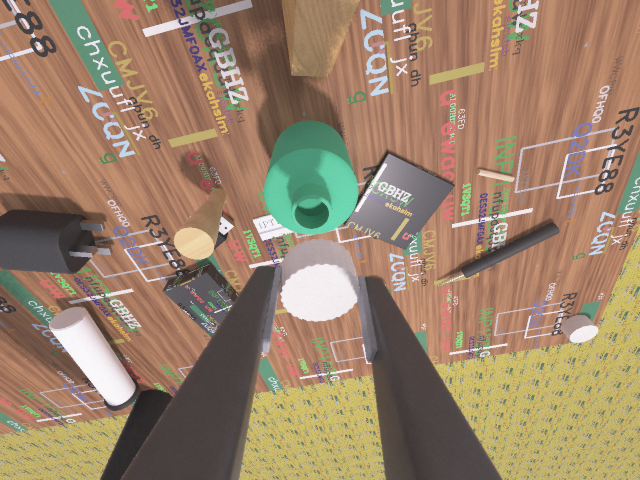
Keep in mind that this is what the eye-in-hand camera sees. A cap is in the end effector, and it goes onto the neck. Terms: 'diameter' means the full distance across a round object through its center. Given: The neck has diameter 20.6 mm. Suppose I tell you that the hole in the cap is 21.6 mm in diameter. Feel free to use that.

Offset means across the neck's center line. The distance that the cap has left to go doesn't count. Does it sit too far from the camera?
No.
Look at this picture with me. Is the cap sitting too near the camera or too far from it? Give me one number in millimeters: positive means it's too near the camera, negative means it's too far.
+1.4 mm
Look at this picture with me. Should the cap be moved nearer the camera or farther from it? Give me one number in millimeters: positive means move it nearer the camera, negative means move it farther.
-1.4 mm
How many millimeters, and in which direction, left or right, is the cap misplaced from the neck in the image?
1.4 mm, right
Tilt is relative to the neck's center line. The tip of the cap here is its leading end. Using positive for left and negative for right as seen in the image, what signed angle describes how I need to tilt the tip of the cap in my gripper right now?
-4°
